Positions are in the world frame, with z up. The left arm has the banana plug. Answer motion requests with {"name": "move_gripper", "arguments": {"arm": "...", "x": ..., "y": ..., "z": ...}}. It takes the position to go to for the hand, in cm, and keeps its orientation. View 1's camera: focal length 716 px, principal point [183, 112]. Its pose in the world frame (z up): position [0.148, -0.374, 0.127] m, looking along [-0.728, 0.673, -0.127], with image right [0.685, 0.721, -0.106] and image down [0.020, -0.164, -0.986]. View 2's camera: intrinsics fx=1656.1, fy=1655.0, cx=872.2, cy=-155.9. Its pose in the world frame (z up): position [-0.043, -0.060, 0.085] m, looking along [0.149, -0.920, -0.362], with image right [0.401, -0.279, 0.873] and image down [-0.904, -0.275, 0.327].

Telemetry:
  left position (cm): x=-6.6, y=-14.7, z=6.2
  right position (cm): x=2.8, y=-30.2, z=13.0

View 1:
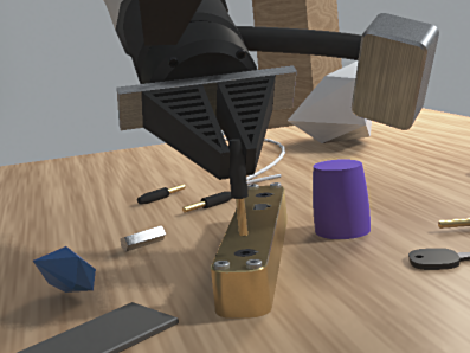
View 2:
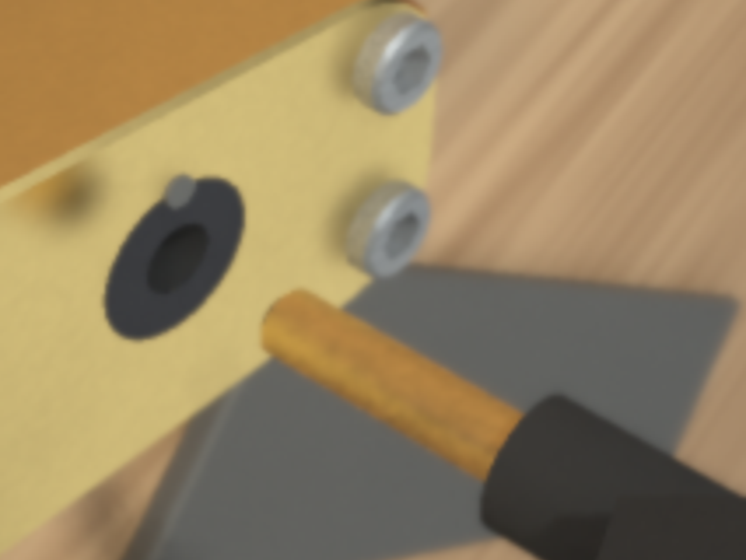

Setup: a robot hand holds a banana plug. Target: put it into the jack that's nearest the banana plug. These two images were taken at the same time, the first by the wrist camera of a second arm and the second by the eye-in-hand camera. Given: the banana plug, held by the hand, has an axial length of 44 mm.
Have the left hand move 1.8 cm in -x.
{"name": "move_gripper", "arguments": {"arm": "left", "x": -8.4, "y": -14.7, "z": 6.2}}
